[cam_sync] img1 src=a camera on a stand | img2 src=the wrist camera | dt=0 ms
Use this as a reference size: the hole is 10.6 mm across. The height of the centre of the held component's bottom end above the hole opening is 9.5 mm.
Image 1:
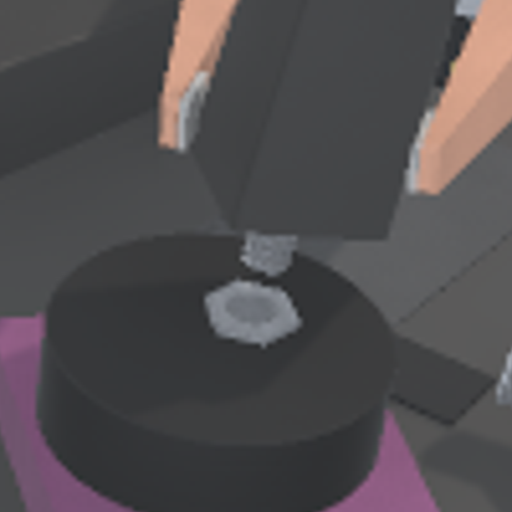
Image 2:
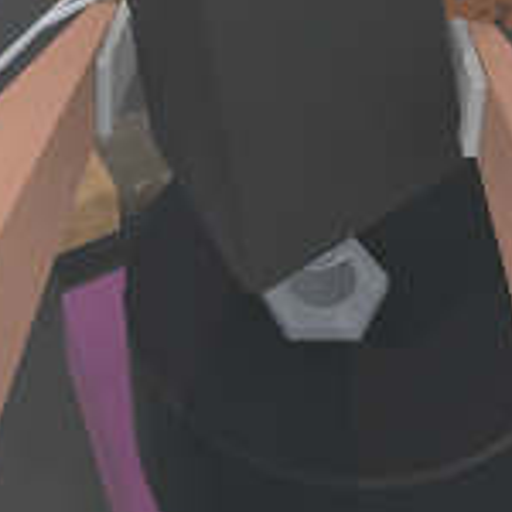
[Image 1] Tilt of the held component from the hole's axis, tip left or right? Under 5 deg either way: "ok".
left
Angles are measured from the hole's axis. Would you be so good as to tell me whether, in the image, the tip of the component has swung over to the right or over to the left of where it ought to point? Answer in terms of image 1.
It has swung 7° over to the left.
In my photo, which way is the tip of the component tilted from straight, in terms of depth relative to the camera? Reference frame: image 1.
Toward the camera
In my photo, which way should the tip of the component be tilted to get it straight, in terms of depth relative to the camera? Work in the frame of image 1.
Away from the camera
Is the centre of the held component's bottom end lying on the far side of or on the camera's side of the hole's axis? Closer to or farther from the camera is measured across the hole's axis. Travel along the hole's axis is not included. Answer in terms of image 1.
far side
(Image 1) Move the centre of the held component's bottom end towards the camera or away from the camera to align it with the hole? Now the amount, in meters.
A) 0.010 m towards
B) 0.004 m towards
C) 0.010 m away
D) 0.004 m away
B
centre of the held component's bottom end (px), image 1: (264, 260)
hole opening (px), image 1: (252, 308)
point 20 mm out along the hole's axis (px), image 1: (264, 227)
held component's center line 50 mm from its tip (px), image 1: (332, 47)
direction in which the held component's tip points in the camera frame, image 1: [-0.19, 0.79, 0.58]
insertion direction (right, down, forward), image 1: [-0.05, 0.78, 0.63]
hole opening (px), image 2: (322, 277)
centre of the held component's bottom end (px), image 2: (318, 242)
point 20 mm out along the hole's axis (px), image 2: (318, 158)
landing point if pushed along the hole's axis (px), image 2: (320, 299)
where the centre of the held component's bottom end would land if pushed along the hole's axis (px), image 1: (258, 298)
